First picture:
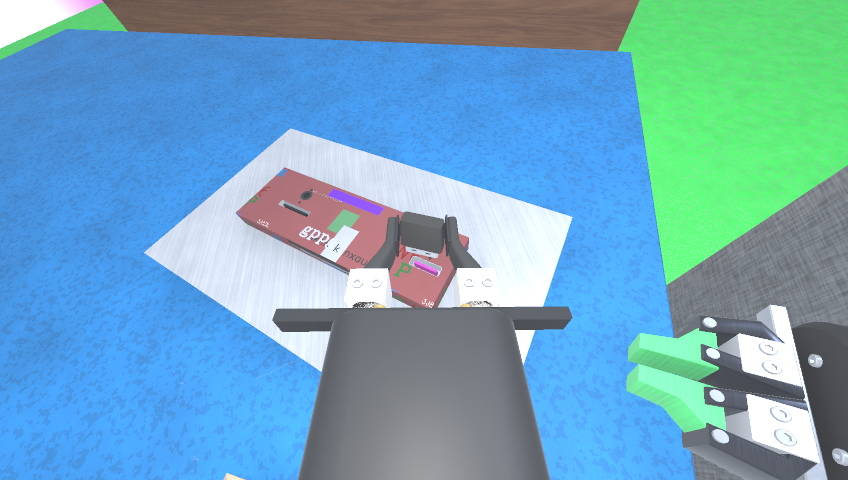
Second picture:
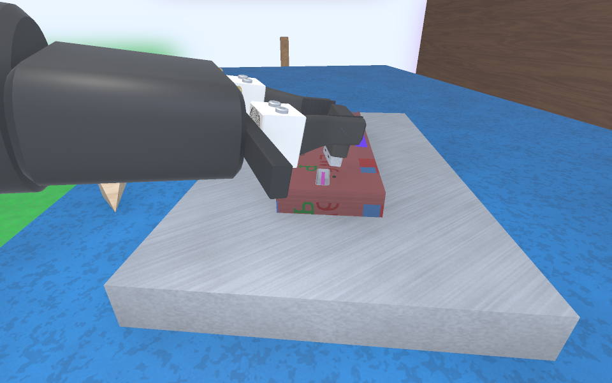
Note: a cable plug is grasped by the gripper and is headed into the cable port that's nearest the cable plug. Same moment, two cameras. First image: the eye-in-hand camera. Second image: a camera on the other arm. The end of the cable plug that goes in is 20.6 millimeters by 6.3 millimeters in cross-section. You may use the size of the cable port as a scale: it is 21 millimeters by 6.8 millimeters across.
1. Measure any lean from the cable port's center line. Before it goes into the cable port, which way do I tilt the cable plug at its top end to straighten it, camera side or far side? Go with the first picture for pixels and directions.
Camera side
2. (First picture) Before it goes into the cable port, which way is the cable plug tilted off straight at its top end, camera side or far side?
Far side
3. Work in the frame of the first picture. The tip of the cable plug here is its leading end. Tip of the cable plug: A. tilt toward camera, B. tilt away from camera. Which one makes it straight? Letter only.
B
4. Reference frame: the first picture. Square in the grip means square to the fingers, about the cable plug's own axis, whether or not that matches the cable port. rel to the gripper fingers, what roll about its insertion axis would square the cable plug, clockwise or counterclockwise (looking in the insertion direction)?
counterclockwise
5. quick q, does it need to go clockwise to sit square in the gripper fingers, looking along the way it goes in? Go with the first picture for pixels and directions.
no
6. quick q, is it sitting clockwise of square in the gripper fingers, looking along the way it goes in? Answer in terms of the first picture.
yes
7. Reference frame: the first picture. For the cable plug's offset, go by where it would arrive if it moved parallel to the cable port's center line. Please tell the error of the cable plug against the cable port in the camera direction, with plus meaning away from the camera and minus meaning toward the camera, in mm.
+5 mm
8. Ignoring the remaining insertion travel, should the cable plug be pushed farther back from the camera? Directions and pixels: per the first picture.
No.
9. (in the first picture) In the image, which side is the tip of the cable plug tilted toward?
Left
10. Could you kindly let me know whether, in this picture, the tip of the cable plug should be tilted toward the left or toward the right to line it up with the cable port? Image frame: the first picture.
The tip should be tilted toward the right.
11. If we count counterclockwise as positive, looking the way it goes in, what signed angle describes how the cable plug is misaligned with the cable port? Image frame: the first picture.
12°
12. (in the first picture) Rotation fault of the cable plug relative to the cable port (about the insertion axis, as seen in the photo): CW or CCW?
CCW
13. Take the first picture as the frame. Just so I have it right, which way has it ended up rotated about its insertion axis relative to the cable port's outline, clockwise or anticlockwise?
Anticlockwise
